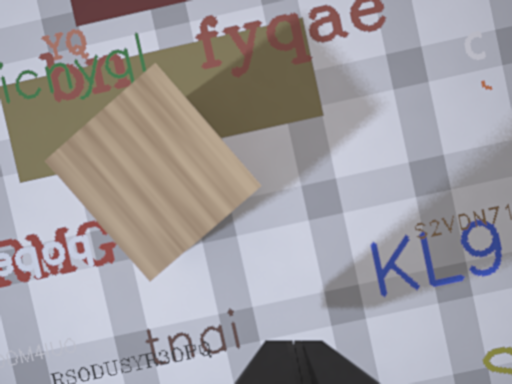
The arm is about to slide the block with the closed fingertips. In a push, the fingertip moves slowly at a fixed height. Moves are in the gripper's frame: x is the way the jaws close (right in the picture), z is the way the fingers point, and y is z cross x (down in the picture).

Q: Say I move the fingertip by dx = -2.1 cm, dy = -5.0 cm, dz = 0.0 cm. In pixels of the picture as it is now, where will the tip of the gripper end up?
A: (223, 191)

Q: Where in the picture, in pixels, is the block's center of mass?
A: (170, 175)

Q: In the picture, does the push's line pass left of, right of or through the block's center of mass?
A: Right of it

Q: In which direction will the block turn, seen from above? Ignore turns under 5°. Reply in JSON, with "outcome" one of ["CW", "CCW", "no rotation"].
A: {"outcome": "CCW"}

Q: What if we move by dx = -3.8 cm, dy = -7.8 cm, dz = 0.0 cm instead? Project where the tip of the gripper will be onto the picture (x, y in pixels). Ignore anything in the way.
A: (169, 99)

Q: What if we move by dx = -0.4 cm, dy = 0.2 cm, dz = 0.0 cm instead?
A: (281, 357)
